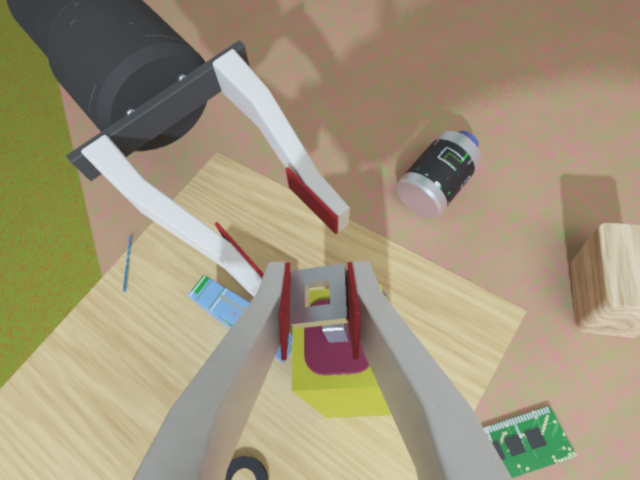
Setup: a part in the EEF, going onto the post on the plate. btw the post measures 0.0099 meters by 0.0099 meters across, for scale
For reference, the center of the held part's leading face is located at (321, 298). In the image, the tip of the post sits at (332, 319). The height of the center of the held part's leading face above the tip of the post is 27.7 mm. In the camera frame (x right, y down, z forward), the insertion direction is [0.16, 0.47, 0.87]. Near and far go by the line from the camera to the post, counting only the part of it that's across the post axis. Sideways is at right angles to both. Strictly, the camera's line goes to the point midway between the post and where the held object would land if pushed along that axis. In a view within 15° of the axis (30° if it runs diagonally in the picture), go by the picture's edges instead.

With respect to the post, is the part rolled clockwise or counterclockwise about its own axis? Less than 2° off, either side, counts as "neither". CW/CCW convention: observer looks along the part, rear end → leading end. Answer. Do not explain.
neither
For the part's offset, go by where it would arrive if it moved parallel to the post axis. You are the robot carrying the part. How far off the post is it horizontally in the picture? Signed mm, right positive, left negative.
-1 mm
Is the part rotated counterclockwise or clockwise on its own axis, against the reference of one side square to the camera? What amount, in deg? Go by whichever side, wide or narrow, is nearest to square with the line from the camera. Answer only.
35° clockwise
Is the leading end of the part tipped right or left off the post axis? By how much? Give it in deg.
6° right
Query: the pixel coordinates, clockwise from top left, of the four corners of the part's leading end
(294, 276), (347, 268), (350, 322), (294, 328)
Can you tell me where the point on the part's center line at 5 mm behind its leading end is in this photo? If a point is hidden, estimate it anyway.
(317, 294)
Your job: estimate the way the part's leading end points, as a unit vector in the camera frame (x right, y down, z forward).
[0.28, 0.45, 0.84]
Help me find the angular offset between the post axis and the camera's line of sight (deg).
20
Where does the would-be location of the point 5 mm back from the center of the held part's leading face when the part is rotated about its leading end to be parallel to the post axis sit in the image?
(319, 294)
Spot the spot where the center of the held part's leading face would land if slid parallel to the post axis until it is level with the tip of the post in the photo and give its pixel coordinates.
(330, 319)
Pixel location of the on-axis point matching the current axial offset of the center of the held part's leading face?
(323, 298)
